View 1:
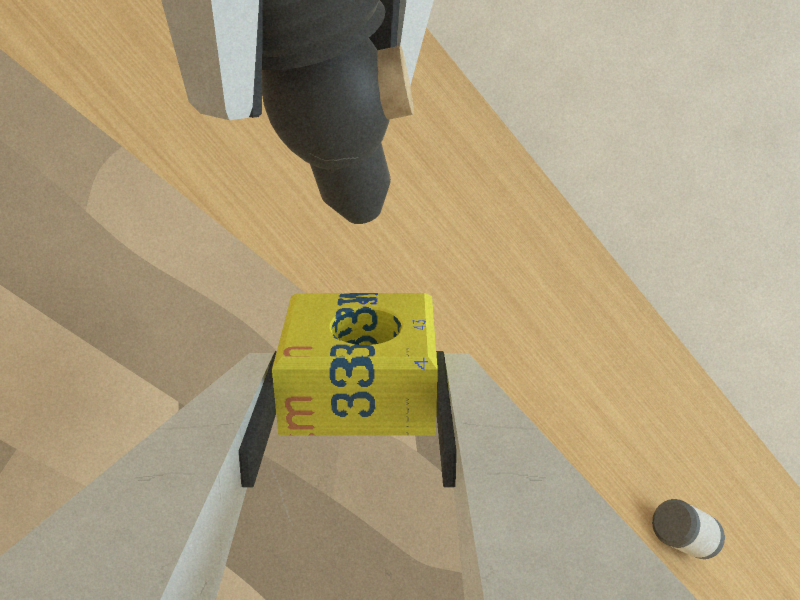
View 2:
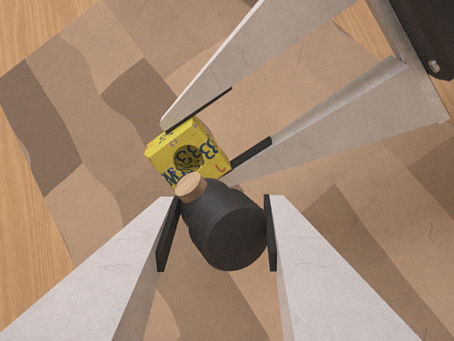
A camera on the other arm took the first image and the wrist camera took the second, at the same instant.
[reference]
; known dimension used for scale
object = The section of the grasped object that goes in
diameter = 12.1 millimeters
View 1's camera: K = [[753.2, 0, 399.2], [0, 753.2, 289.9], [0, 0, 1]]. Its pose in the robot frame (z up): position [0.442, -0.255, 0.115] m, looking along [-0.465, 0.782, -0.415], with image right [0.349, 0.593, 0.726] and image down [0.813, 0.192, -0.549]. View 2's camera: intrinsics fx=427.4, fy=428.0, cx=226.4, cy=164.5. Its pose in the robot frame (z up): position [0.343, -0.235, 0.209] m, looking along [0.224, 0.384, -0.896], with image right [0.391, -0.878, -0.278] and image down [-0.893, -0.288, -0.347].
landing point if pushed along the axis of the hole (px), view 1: (366, 319)
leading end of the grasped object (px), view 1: (363, 211)
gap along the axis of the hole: 21.7 mm
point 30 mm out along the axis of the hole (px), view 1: (362, 169)
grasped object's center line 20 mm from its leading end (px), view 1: (333, 112)
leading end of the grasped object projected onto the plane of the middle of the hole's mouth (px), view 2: (185, 162)
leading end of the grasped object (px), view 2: (185, 182)
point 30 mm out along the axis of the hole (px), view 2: (189, 187)
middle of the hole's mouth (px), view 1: (366, 325)
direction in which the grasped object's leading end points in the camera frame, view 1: [0.20, 0.70, 0.69]
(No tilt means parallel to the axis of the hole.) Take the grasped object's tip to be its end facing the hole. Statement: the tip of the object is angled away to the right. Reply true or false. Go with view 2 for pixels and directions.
false
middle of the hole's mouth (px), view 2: (188, 159)
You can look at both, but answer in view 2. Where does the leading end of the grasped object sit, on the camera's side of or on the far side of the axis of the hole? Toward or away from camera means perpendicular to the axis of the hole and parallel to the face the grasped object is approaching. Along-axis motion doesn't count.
far side
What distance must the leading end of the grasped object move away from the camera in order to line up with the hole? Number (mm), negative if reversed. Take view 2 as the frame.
-1.2
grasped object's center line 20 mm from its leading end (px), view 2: (205, 203)
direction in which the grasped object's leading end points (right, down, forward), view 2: [-0.42, -0.33, 0.84]
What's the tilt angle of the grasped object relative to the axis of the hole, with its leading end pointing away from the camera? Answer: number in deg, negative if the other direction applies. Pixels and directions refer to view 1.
+15
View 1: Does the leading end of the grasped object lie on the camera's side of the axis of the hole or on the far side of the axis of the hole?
far side
